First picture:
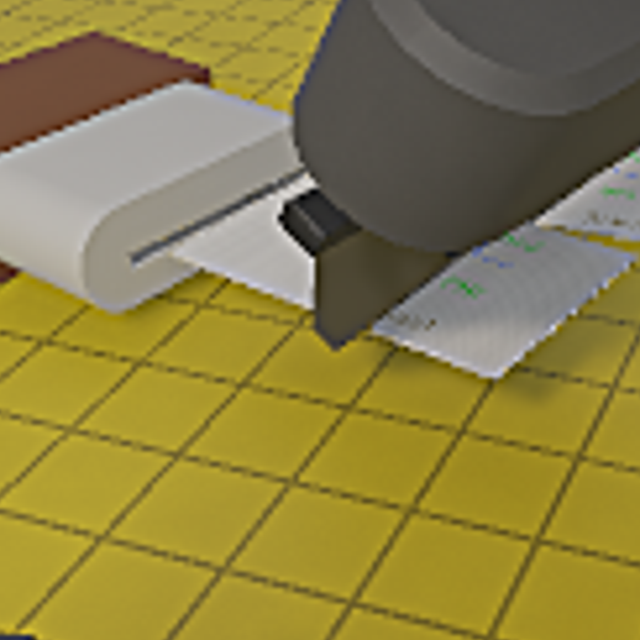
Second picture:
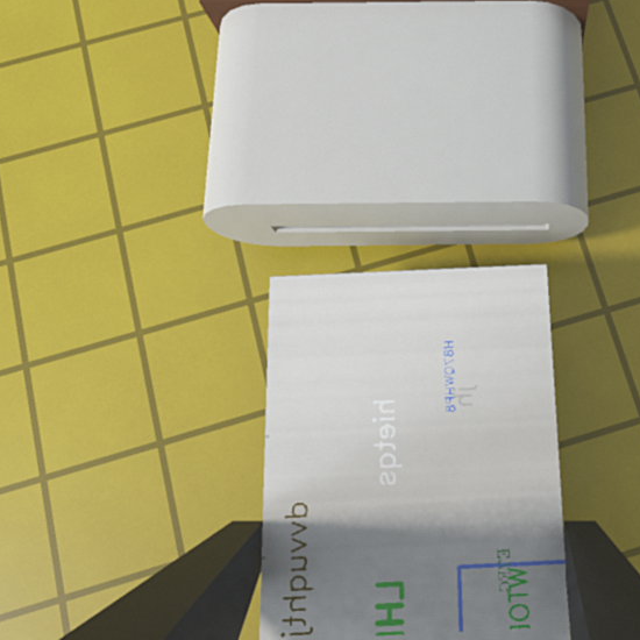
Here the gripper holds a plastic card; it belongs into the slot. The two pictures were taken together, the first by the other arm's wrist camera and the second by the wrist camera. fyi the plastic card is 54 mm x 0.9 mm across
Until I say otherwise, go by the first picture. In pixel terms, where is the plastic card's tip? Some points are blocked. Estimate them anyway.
(257, 205)
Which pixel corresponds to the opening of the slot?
(226, 213)
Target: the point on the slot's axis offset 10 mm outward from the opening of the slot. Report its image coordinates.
(256, 225)
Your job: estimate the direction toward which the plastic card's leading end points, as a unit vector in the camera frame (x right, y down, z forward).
[-0.84, -0.28, 0.47]
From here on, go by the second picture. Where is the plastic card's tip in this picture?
(408, 270)
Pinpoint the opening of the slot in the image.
(410, 228)
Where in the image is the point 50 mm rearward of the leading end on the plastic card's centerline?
(413, 536)
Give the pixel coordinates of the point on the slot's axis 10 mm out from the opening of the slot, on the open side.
(409, 274)
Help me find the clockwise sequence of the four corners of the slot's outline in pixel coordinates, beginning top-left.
(274, 227), (545, 224), (545, 228), (278, 231)
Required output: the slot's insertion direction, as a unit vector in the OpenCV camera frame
[-0.01, -0.97, 0.24]
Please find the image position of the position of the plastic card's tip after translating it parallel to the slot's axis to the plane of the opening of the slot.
(409, 219)
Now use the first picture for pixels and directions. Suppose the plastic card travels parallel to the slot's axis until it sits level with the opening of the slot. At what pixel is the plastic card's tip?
(224, 193)
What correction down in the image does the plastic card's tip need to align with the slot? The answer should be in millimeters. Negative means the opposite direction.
4.4
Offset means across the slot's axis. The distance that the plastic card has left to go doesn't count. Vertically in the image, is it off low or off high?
High
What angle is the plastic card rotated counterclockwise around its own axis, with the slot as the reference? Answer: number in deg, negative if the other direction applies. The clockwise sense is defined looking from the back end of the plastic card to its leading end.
0
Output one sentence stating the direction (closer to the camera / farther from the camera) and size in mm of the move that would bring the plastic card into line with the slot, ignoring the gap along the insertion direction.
Move it 2.9 mm farther from the camera.
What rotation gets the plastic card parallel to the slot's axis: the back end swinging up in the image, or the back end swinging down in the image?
down
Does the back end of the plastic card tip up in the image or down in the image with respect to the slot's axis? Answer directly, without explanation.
up
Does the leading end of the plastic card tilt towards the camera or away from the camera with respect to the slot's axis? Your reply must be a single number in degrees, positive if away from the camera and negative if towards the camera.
-1
